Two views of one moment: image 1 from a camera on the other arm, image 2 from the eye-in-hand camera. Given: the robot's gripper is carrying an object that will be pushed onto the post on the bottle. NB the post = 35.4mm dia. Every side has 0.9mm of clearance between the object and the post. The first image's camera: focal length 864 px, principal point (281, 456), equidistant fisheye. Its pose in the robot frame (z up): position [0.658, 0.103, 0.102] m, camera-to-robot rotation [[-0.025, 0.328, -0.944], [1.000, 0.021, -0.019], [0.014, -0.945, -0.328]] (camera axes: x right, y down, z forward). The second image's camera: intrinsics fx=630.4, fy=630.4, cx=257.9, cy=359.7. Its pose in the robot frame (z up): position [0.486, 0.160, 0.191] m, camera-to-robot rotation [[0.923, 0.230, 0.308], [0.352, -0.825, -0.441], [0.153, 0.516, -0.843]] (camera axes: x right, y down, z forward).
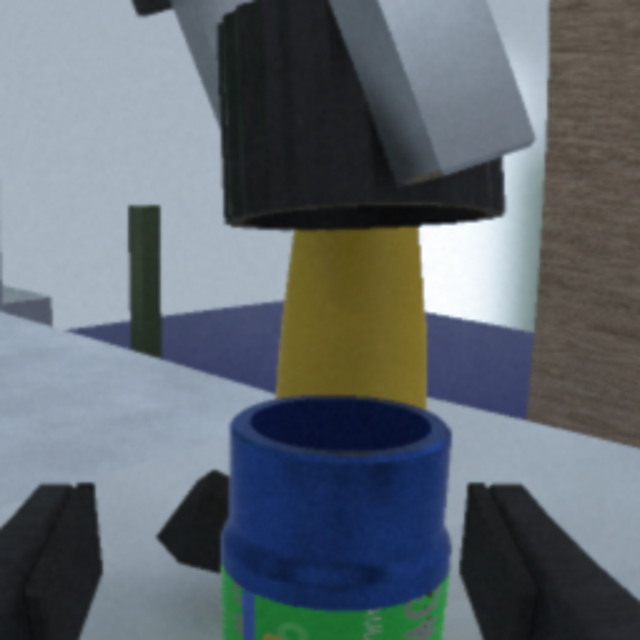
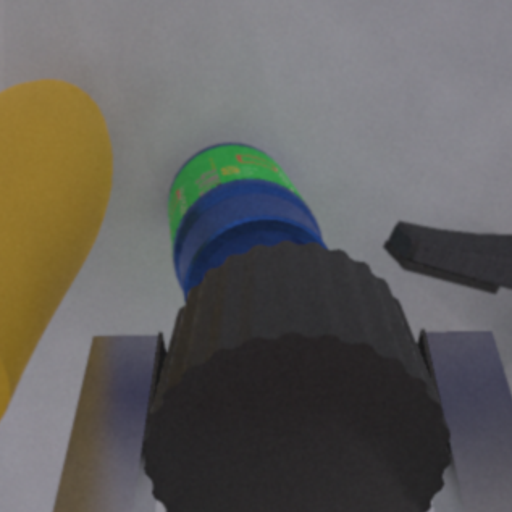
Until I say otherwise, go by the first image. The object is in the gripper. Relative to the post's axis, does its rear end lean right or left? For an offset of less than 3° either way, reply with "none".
Left
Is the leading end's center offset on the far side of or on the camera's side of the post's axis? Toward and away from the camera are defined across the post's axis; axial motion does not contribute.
Far side
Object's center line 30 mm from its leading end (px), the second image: (295, 462)
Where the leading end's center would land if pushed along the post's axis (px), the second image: (261, 280)
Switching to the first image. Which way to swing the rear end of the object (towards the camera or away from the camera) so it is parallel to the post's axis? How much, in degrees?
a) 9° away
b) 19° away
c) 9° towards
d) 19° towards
c
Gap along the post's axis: 32.2 mm
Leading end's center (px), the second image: (289, 352)
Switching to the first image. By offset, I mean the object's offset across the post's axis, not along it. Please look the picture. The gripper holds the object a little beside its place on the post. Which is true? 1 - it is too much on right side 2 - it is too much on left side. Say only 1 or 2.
1
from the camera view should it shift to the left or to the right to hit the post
to the left
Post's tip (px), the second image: (262, 292)
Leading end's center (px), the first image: (364, 218)
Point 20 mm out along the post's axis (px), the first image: (345, 297)
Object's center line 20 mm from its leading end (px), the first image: (358, 92)
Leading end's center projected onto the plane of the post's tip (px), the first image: (357, 420)
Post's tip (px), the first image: (340, 422)
